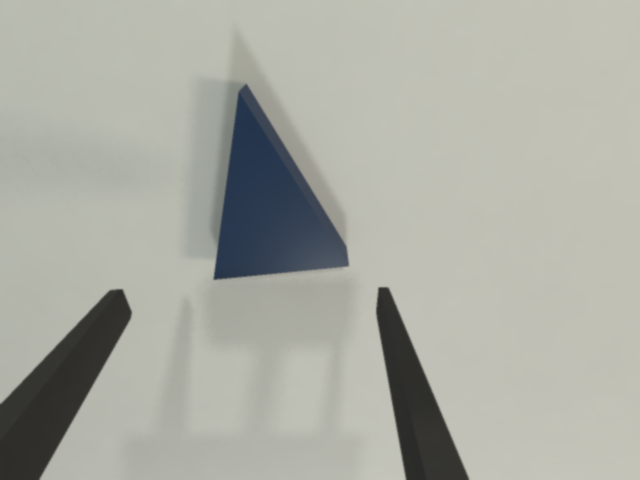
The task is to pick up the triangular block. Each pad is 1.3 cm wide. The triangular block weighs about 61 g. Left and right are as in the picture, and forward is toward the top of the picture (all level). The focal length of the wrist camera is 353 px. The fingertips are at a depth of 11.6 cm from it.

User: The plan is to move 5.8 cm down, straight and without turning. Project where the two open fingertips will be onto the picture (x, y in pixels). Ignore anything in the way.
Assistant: [183, 216] and [359, 214]

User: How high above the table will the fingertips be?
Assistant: 2.7 cm

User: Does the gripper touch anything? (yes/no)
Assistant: no

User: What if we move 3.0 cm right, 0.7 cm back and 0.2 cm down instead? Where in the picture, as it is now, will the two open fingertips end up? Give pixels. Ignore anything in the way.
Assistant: [222, 311] and [460, 309]

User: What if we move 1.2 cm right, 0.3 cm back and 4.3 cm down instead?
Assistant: [202, 238] and [389, 237]

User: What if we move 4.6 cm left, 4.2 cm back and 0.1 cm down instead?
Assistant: [41, 380] and [249, 378]

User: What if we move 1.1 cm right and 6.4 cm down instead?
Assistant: [209, 209] and [380, 208]

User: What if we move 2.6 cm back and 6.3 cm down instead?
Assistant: [197, 254] and [355, 253]

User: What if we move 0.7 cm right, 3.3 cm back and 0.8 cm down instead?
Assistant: [179, 350] and [385, 348]

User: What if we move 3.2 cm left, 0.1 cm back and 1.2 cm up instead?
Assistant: [5, 332] and [277, 329]
